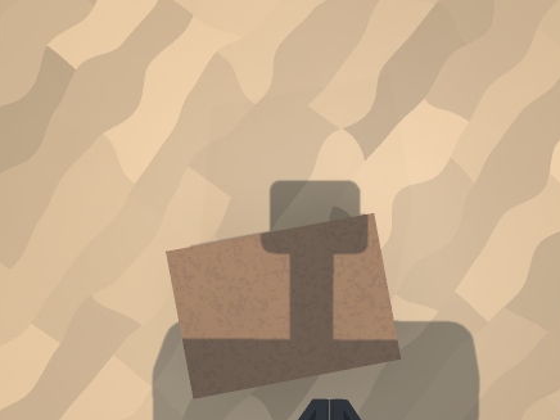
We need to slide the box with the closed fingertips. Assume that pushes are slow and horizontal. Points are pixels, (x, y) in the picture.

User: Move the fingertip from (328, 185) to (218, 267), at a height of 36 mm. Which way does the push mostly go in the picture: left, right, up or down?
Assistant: left

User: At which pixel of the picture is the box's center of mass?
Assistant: (289, 297)

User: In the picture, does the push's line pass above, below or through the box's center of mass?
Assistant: Above it

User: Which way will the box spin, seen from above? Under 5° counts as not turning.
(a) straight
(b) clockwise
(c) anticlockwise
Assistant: c
